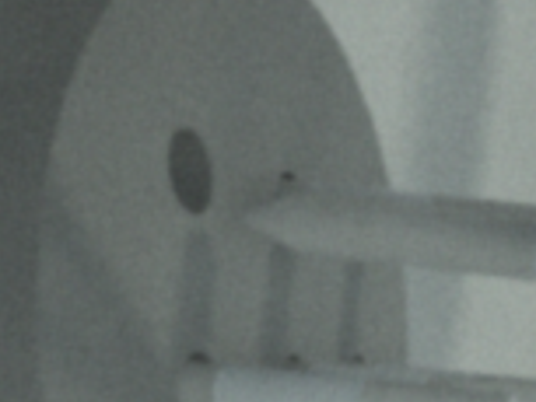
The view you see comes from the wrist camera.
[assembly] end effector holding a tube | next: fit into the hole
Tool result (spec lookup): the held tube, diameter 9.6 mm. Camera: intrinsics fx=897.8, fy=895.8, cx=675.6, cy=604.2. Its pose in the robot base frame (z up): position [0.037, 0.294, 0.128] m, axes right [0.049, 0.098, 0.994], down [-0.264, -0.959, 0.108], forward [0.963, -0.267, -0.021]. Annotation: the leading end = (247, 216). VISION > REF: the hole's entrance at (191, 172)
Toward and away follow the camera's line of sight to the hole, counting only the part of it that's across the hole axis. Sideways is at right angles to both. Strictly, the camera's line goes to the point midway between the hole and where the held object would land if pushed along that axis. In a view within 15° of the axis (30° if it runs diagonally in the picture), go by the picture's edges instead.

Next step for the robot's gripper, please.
Shift the tube 6 mm up in the image and 3 mm towards the camera. Then push it straight in.
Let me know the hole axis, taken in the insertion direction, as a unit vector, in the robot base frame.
[0.00, 0.00, -1.00]
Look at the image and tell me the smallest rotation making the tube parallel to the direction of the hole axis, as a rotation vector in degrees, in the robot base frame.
[-1, -2, 0]
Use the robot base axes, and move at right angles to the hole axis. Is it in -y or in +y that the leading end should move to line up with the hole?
+y
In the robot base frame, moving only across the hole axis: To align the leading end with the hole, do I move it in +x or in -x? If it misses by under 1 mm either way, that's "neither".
-x
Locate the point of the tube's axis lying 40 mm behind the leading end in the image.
(497, 245)
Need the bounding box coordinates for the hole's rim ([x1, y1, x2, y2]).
[167, 127, 212, 214]
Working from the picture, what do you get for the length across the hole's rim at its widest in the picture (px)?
88 px
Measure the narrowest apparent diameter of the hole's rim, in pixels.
43 px
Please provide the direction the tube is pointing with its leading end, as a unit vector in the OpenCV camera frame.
[-0.99, -0.11, -0.01]
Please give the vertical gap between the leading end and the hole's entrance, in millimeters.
7 mm
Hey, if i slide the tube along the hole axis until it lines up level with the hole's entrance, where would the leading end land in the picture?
(207, 212)
